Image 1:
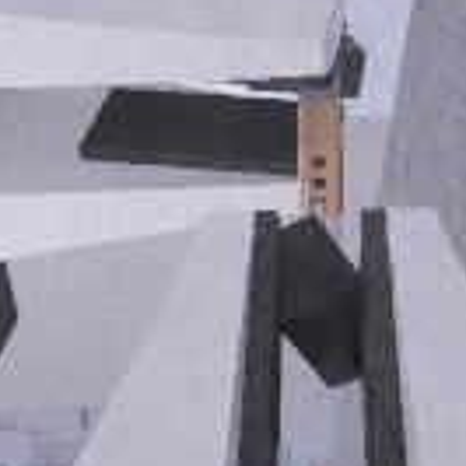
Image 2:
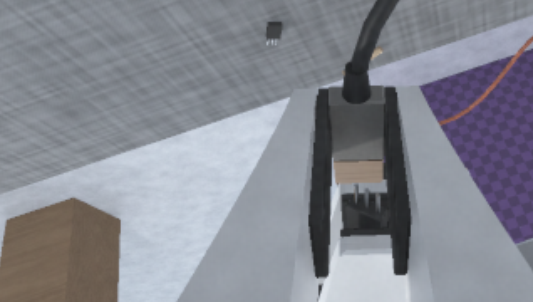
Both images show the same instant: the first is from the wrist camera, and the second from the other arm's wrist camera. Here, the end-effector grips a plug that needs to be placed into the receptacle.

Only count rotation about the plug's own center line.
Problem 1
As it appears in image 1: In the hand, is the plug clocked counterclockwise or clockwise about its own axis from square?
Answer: counterclockwise
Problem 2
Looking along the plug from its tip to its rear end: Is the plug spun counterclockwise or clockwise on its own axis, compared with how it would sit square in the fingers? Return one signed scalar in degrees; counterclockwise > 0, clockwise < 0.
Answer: -29.9
